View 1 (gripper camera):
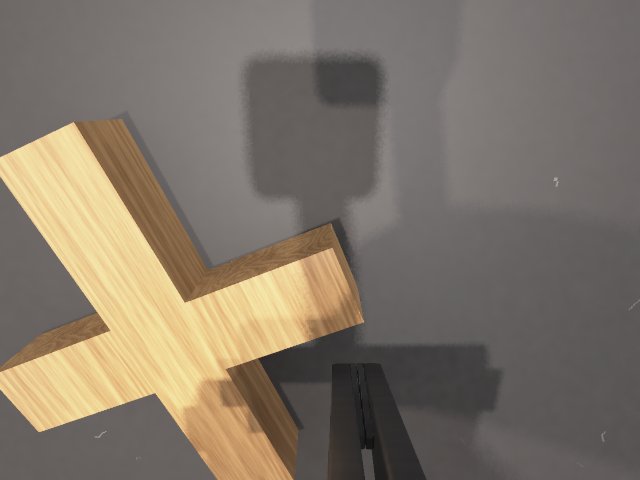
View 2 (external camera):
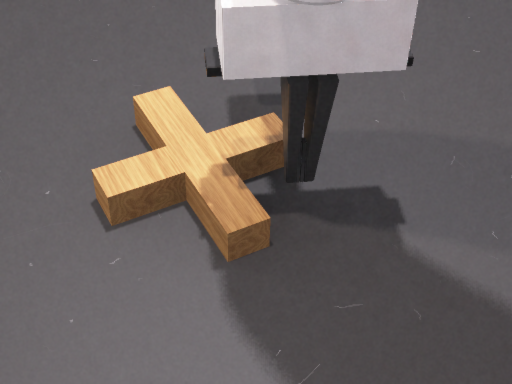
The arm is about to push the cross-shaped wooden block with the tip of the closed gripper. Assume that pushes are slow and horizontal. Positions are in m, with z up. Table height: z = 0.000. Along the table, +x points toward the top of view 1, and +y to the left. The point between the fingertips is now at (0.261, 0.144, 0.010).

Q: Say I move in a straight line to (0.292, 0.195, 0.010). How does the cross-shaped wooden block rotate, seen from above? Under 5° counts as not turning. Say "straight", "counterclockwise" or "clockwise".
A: counterclockwise

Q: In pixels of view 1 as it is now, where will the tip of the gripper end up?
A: (196, 285)

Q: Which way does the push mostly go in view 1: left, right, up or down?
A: left

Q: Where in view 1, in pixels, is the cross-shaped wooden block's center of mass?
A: (182, 329)

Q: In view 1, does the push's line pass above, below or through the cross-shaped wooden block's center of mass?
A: Above it
